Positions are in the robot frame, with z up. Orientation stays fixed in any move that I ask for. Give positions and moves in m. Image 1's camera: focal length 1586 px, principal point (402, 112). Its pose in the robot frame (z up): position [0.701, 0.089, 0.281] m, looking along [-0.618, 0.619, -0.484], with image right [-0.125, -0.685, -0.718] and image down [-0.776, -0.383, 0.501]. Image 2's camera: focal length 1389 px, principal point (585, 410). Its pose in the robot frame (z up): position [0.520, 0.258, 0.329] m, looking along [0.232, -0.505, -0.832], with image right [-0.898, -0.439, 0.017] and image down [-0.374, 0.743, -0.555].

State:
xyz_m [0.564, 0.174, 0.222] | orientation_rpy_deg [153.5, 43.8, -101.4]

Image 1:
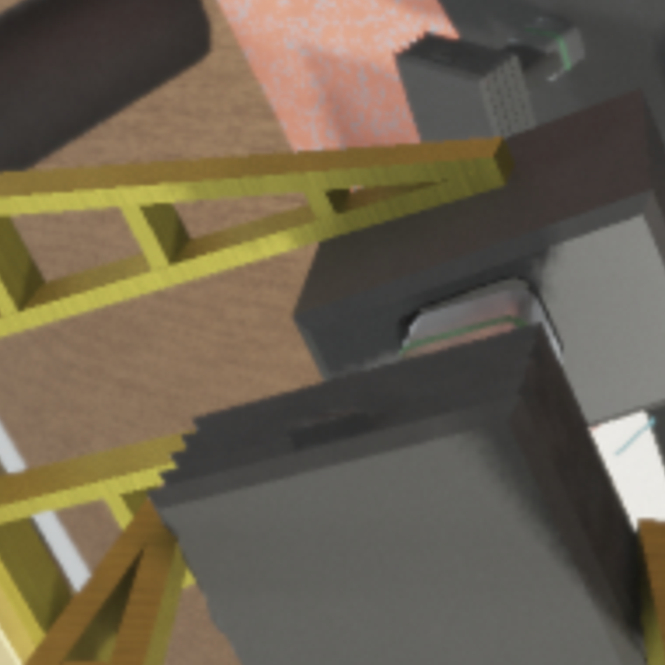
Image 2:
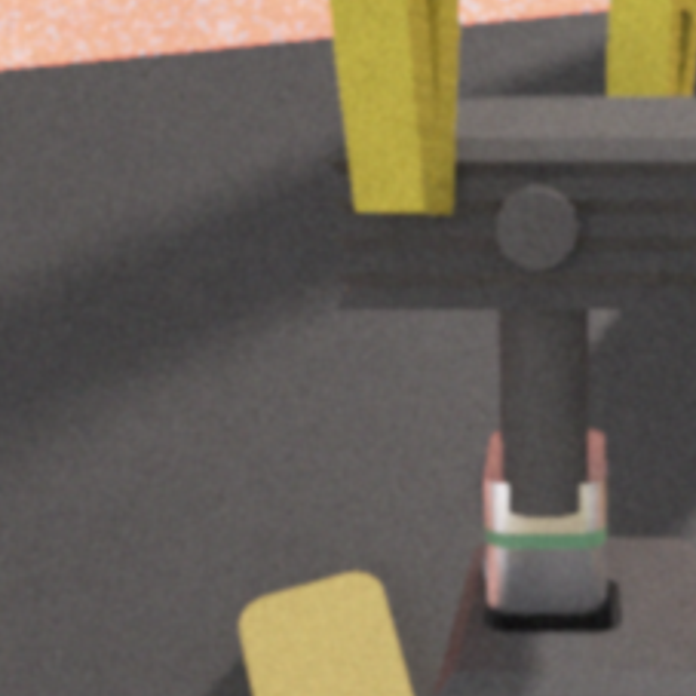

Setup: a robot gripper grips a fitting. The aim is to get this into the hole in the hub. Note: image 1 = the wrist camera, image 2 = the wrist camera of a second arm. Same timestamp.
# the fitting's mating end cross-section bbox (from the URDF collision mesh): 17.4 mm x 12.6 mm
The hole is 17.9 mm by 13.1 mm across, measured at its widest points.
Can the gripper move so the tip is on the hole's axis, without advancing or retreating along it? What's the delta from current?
[-0.001, 0.001, 0.001]
